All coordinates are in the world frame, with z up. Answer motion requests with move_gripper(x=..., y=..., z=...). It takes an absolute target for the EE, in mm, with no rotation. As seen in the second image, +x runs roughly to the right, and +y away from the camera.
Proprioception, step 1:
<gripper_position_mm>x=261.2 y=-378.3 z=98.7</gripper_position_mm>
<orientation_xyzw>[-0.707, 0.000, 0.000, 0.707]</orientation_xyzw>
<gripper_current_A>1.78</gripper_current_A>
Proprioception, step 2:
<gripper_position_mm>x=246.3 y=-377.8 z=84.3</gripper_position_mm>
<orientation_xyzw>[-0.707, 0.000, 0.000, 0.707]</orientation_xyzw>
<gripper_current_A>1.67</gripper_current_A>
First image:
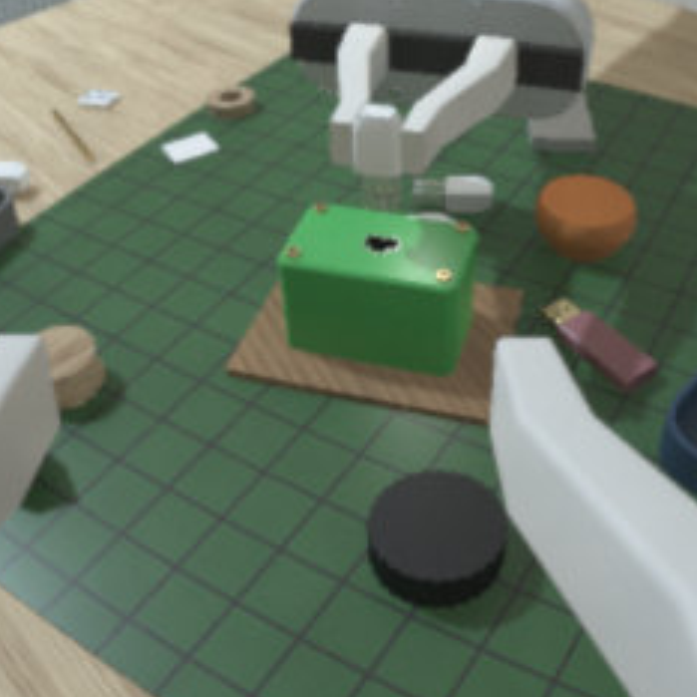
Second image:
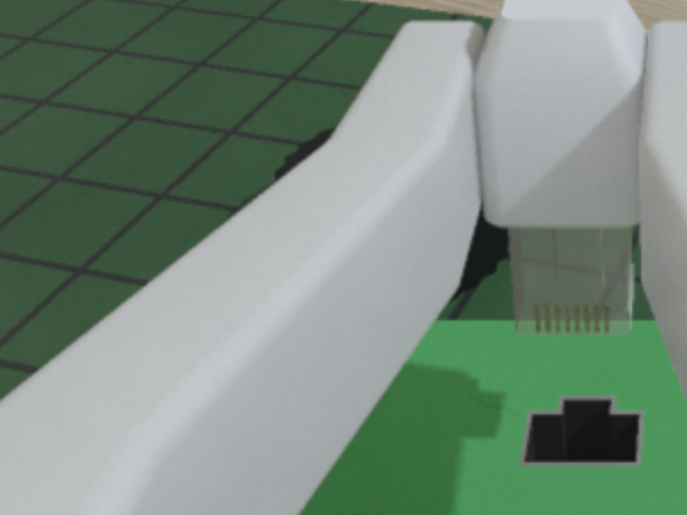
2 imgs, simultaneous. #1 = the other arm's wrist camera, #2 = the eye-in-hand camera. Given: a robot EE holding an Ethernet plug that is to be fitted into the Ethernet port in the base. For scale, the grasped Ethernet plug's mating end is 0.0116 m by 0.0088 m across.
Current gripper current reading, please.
1.67 A
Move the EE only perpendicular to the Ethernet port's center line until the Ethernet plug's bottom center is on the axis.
move_gripper(x=246.4, y=-377.9, z=84.3)
